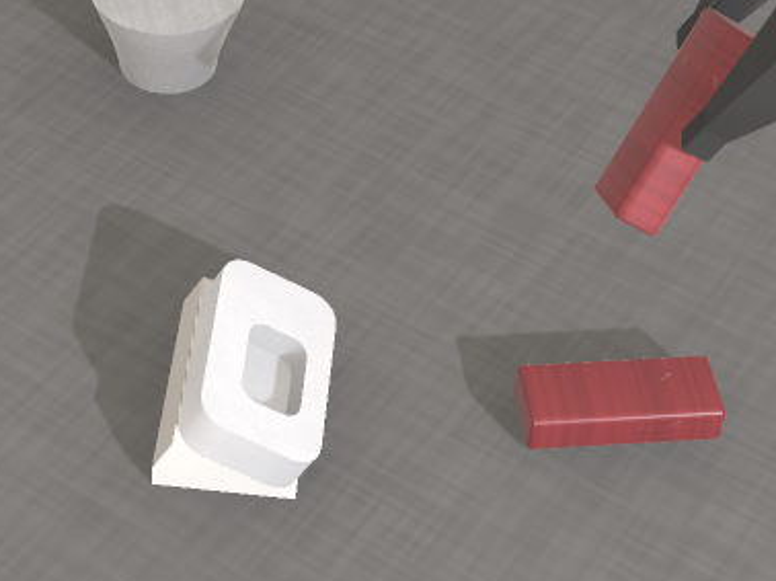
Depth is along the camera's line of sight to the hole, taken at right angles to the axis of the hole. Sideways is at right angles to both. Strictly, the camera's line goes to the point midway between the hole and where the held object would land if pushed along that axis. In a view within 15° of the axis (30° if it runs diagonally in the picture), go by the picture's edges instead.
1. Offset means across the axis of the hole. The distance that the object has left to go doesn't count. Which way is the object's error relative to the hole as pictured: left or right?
Right
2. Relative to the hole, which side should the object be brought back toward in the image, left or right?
Left
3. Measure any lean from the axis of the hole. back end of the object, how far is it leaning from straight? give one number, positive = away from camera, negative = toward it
+25°
